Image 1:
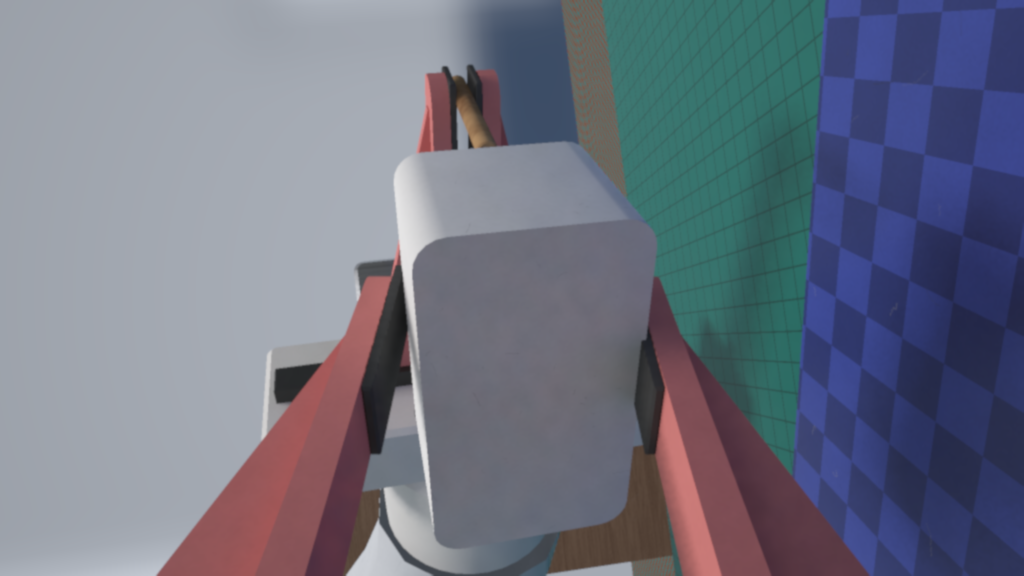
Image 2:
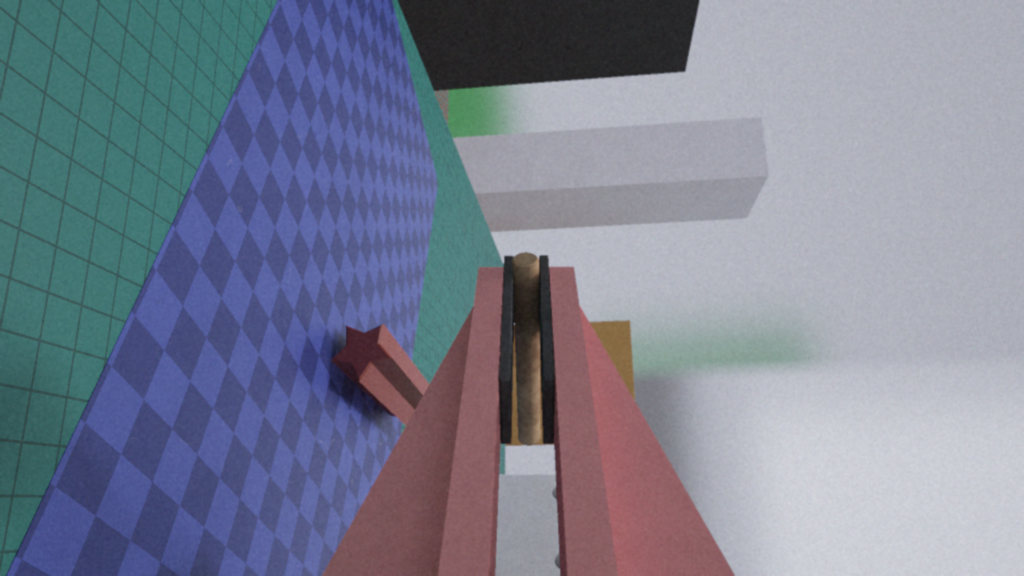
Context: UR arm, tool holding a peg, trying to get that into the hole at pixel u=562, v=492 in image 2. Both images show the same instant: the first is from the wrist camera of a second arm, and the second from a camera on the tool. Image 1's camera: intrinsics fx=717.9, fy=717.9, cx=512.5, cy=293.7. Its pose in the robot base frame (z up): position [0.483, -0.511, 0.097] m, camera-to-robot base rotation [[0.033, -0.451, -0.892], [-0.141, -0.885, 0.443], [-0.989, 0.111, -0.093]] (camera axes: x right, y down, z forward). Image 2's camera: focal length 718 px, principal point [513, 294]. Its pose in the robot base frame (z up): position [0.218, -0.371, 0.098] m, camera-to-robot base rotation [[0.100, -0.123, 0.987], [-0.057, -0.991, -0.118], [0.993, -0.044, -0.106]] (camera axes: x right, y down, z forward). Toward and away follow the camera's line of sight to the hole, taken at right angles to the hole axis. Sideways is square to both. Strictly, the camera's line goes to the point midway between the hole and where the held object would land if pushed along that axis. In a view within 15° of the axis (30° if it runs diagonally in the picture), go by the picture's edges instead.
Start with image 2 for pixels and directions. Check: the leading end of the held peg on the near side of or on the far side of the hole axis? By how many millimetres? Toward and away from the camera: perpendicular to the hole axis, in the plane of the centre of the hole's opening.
4.6 mm to the near side

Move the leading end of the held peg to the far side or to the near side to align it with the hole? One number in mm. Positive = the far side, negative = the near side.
4.6

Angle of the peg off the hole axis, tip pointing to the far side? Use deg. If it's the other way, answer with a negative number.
-3

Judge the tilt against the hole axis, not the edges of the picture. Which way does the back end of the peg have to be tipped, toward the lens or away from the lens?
Toward the lens

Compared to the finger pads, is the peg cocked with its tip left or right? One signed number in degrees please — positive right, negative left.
1
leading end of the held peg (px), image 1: [488, 152]
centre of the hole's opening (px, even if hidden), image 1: [470, 180]
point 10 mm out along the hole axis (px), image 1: [462, 159]
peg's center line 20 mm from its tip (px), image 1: [472, 117]
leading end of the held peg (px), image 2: [529, 438]
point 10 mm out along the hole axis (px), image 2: [563, 464]
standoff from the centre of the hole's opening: 24.2 mm
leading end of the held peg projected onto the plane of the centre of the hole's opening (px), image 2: [530, 508]
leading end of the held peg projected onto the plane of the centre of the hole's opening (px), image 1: [512, 199]

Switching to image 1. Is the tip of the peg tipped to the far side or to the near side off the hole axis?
far side

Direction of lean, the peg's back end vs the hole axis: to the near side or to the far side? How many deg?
2 degrees to the near side
